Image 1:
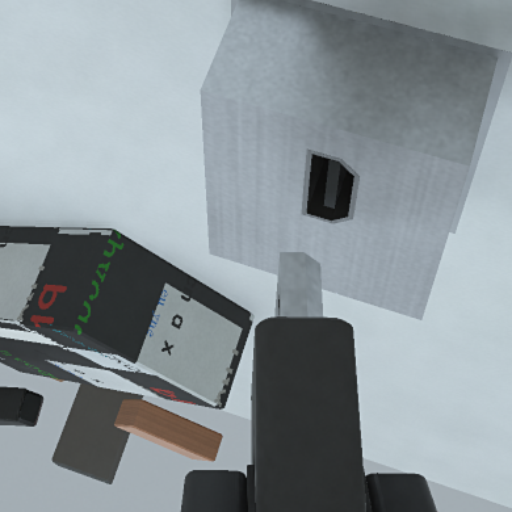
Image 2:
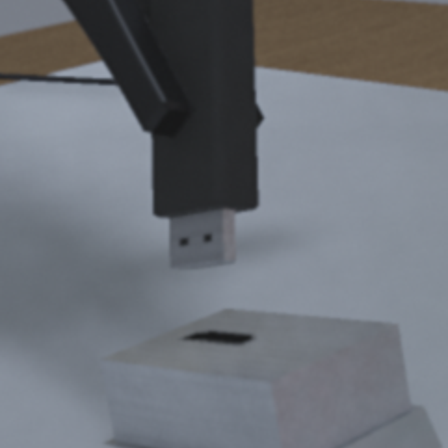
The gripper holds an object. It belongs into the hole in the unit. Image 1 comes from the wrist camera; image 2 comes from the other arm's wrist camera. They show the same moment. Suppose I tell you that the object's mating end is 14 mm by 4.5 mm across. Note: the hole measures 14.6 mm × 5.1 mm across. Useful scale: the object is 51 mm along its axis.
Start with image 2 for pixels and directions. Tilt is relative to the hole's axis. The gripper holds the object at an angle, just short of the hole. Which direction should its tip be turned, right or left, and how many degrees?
Right, 9 degrees

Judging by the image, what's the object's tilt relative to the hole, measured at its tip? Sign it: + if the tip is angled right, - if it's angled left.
-9°

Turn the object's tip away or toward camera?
away

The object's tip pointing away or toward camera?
toward

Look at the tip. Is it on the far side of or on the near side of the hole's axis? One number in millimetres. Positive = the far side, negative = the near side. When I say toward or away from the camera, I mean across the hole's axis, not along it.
+0.1

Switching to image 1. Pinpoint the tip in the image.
(297, 285)

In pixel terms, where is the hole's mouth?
(330, 190)

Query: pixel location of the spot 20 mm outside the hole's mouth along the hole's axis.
(278, 346)

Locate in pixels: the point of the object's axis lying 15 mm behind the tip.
(301, 412)

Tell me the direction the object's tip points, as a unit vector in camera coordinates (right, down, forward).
[0.02, -0.73, 0.68]

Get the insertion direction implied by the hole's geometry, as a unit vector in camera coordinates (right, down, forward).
[0.33, -0.77, 0.54]

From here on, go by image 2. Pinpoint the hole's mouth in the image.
(221, 337)

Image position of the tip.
(206, 265)

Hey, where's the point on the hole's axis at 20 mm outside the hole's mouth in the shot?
(200, 224)

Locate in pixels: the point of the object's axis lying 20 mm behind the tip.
(203, 149)

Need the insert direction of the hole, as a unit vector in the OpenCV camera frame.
[0.16, 0.97, 0.17]

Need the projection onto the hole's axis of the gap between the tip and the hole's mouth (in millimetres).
12.7

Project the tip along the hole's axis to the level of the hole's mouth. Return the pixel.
(219, 337)

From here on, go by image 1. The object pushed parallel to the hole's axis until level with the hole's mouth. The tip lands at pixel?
(328, 189)
